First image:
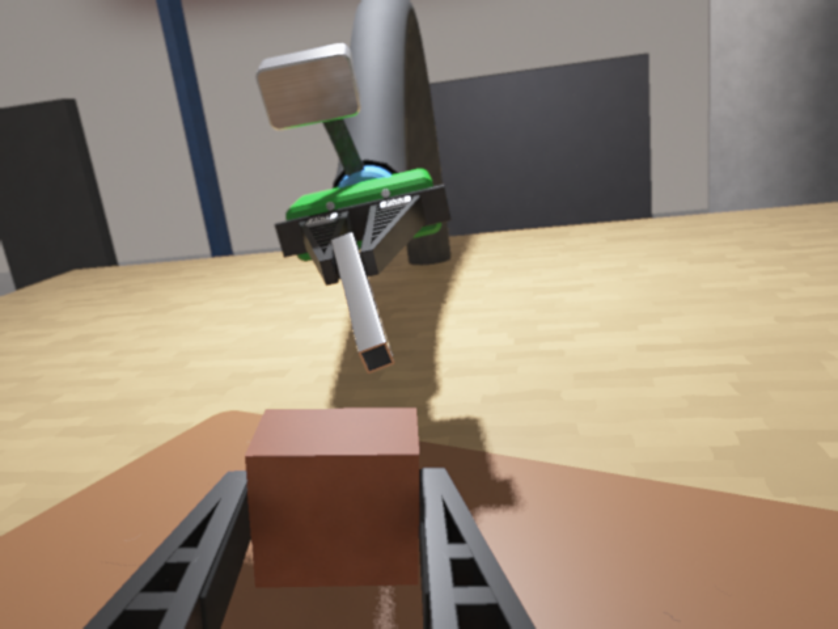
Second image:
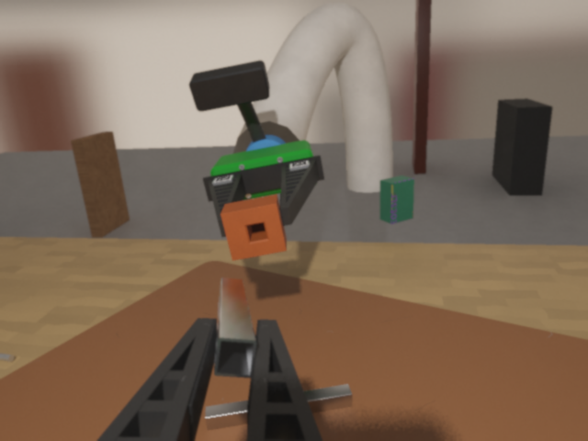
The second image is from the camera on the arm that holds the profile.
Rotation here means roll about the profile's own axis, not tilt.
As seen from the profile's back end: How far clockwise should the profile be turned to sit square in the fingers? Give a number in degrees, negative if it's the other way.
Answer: -5
